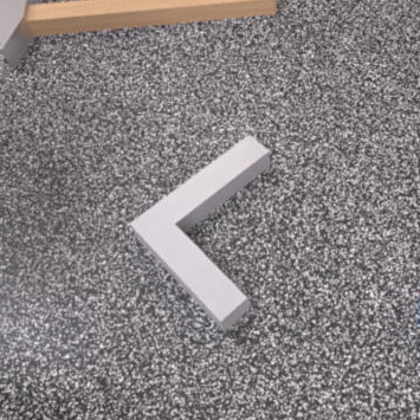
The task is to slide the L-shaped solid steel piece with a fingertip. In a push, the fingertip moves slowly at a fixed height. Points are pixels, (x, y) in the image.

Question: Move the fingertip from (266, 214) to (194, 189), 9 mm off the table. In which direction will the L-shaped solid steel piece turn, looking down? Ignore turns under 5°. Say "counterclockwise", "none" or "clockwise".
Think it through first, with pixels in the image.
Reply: In the image, it goes mostly left.
The center of mass is at (202, 224).
The push's line passes above the center of mass.
Pushing left, above the center of mass, turns it counterclockwise.
Answer: counterclockwise
